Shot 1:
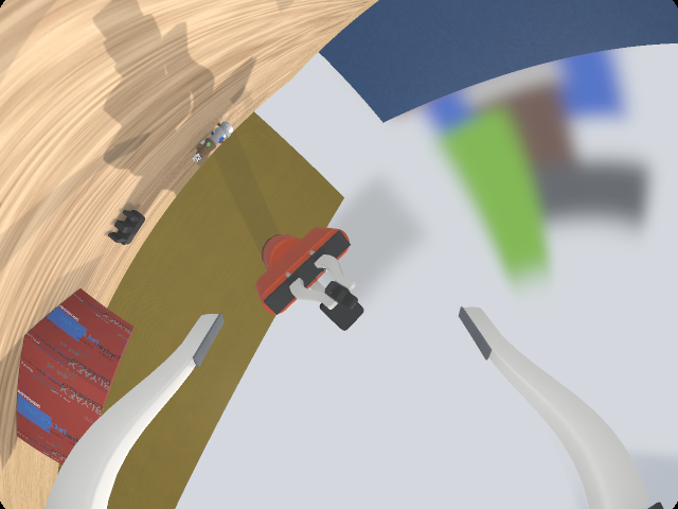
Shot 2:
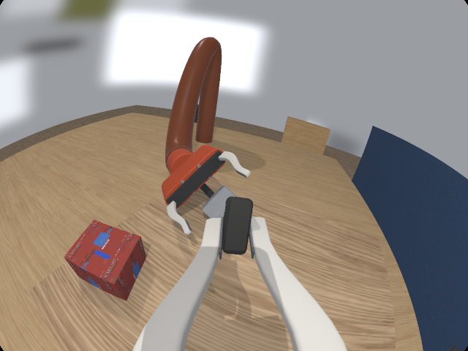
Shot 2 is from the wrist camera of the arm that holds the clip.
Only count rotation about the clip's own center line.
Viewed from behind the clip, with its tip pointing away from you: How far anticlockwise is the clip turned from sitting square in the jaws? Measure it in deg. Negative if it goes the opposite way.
-9
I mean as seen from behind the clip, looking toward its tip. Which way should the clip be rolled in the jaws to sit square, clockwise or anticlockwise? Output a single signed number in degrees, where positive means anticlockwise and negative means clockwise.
9
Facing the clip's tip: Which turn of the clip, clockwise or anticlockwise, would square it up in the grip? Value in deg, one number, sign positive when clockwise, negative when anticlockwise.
9
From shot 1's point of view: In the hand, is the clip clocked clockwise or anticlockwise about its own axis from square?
anticlockwise
